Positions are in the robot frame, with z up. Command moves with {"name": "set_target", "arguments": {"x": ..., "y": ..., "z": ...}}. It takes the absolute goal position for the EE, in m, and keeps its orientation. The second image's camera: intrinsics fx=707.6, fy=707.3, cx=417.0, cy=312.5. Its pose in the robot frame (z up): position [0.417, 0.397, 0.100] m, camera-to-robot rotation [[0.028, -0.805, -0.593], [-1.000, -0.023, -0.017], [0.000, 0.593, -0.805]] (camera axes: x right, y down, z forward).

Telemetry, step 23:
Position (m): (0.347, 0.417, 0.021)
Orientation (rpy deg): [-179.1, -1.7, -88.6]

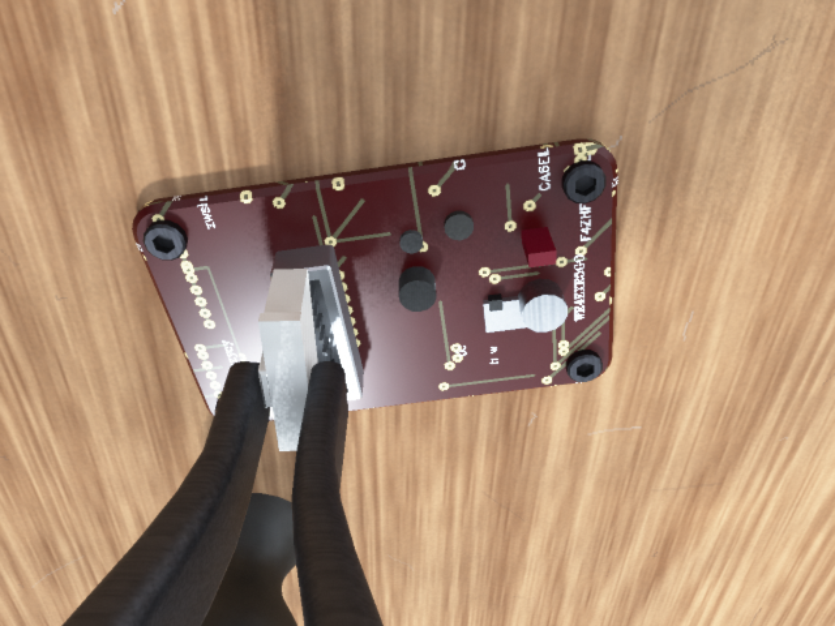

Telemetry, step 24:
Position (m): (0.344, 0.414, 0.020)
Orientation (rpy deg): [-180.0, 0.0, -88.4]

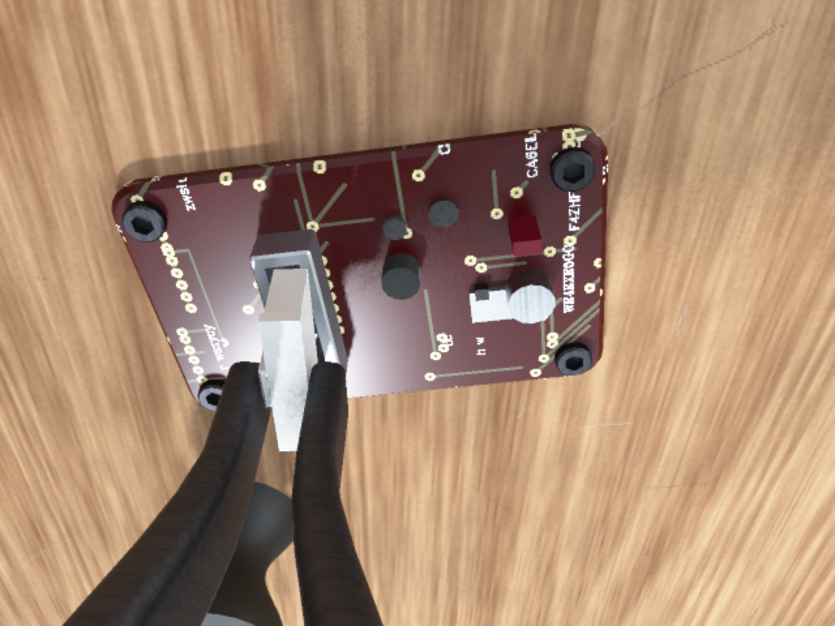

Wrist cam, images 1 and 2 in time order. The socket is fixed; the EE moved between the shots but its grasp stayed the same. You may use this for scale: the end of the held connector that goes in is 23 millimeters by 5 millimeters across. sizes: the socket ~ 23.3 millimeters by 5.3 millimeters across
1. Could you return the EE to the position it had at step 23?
{"name": "set_target", "arguments": {"x": 0.347, "y": 0.417, "z": 0.021}}
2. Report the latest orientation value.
[-180.0, 0.0, -88.4]
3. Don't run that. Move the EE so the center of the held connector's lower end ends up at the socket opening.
{"name": "set_target", "arguments": {"x": 0.344, "y": 0.414, "z": 0.020}}
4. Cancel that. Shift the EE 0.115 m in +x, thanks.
{"name": "set_target", "arguments": {"x": 0.459, "y": 0.414, "z": 0.020}}
